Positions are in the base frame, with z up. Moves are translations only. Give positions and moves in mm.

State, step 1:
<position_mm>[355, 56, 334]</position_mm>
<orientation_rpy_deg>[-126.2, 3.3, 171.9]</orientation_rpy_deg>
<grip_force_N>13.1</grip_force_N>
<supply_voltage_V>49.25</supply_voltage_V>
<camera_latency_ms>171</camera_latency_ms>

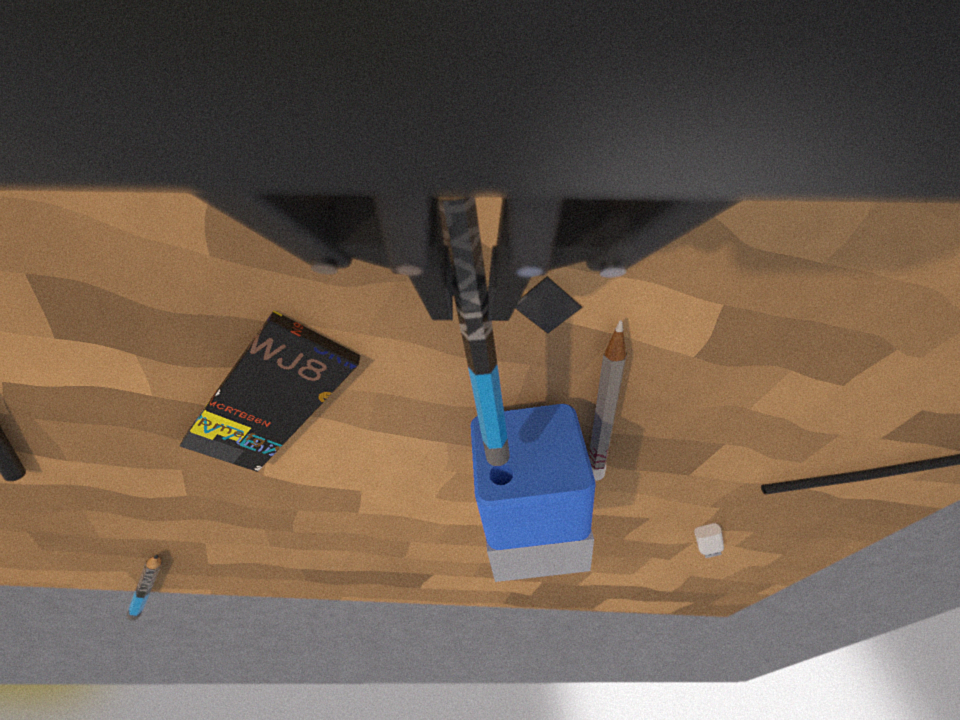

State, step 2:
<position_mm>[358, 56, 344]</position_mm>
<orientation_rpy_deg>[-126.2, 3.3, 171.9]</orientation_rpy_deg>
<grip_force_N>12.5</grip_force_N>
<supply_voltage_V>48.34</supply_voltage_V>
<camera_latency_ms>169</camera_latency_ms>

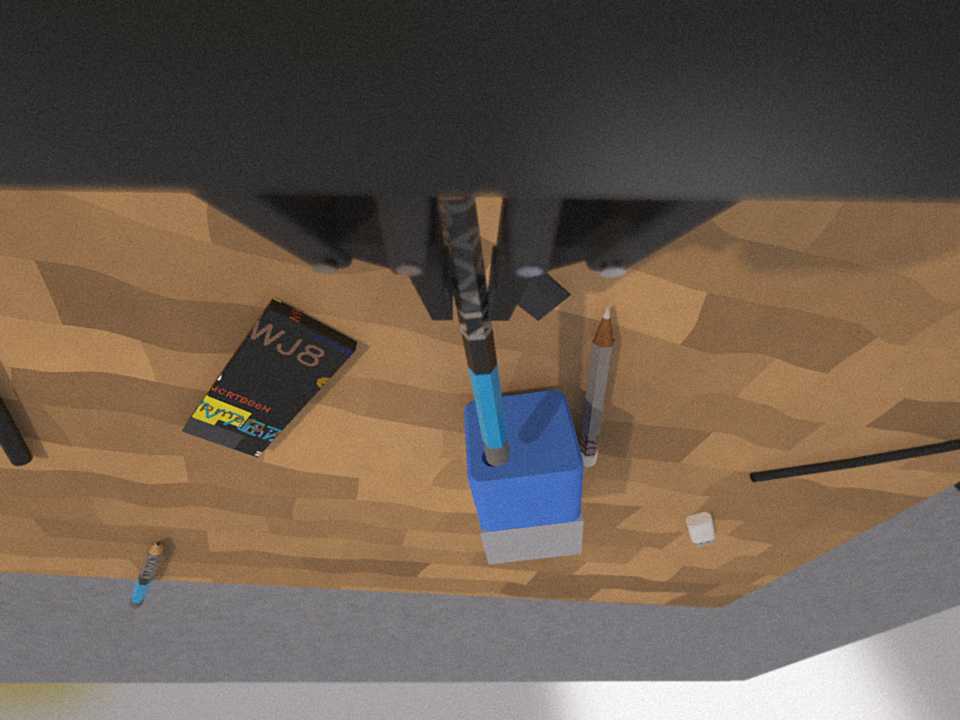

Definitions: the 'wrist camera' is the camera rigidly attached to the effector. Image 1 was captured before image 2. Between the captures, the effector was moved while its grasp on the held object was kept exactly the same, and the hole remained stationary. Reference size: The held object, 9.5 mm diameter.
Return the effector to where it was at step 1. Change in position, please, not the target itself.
[-3, 0, -10]
